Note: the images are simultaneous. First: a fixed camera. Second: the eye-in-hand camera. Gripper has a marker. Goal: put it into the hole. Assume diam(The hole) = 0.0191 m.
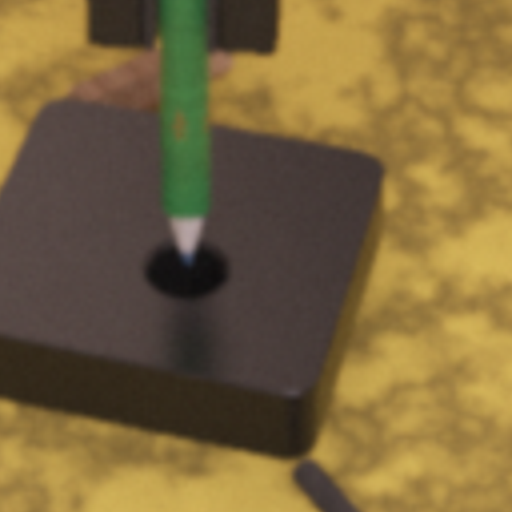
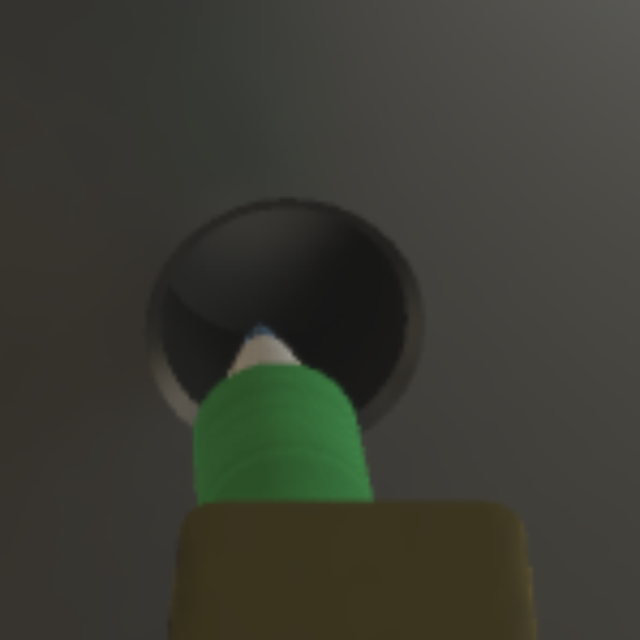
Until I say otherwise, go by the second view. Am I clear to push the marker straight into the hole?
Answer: Yes. It's lined up and straight, so slide it straight in.
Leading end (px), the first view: (187, 262)
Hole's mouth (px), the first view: (186, 268)
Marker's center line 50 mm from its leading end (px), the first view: (185, 106)
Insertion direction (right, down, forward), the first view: [0.06, 0.79, 0.61]
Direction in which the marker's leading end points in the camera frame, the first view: [0.06, 0.79, 0.61]
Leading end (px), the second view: (259, 332)
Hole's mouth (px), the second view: (285, 330)
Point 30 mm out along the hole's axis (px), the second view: (314, 501)
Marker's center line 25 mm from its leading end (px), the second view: (280, 472)
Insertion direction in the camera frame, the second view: [-0.08, -0.35, 0.93]
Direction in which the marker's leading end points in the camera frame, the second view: [-0.09, -0.35, 0.93]
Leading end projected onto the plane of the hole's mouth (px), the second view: (259, 331)
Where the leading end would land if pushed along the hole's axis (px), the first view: (187, 262)
